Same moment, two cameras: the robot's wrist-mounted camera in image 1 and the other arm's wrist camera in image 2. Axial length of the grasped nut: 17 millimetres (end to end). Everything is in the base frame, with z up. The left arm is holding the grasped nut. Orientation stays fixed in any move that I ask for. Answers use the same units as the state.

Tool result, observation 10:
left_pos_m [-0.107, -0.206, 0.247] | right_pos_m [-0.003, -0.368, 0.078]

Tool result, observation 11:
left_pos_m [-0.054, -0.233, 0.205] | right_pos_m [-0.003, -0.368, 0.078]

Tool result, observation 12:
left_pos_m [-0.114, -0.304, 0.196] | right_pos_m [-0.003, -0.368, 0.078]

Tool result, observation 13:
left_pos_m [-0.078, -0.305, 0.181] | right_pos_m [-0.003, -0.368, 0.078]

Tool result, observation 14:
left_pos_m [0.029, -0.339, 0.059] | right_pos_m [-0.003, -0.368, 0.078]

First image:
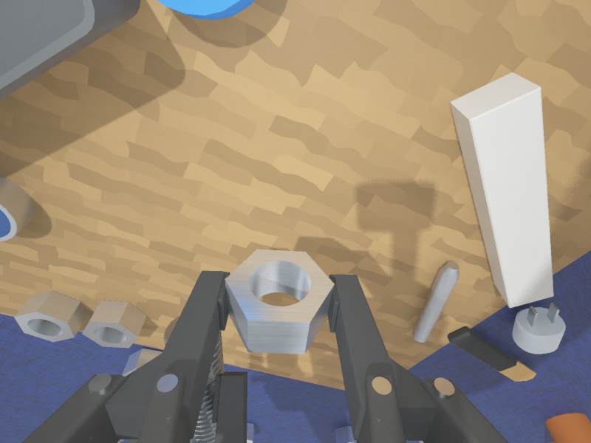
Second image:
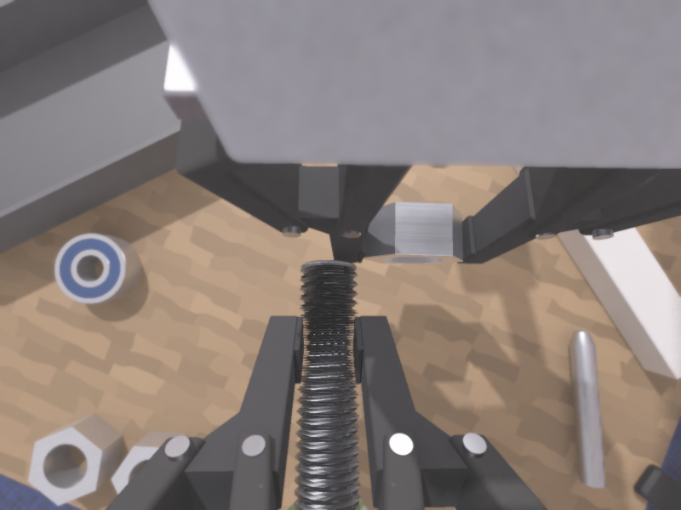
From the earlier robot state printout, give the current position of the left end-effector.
[0.029, -0.339, 0.059]
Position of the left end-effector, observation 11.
[-0.054, -0.233, 0.205]
